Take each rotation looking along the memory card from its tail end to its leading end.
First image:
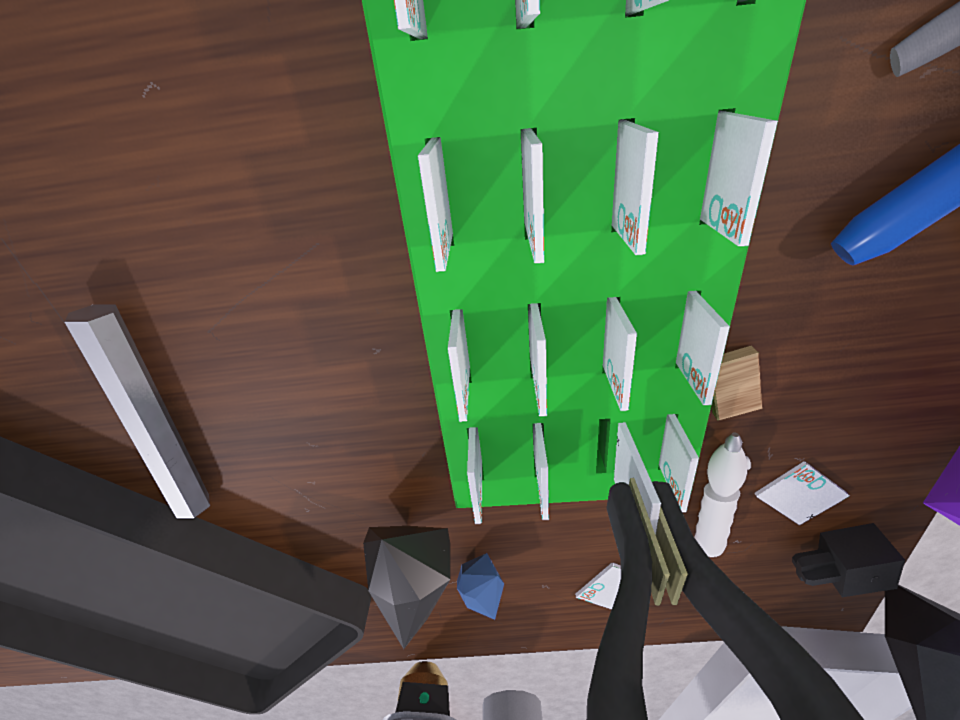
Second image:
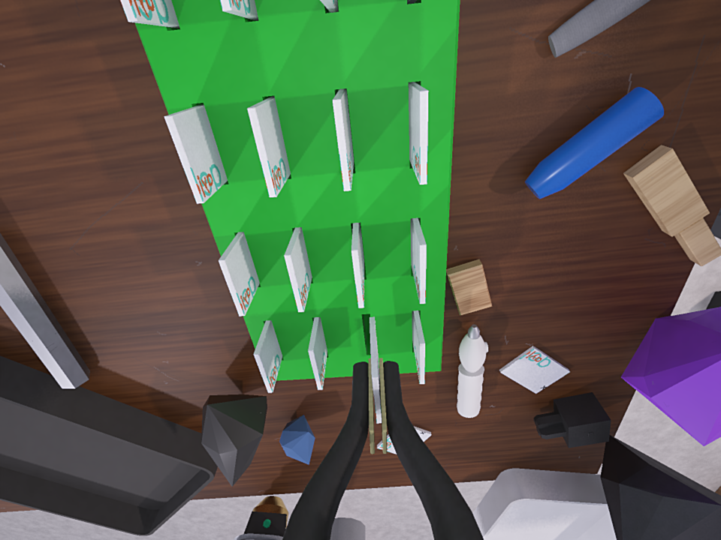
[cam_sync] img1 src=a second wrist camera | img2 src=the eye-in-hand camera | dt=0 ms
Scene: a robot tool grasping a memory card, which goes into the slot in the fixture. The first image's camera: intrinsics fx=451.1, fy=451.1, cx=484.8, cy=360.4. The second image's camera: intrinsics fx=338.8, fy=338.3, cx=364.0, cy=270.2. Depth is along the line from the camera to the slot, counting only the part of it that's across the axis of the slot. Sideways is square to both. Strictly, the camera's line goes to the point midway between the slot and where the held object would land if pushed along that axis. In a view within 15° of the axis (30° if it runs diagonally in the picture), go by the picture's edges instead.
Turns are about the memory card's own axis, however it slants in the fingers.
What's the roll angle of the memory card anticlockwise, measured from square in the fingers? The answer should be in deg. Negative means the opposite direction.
3

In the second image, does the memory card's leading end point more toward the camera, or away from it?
Away
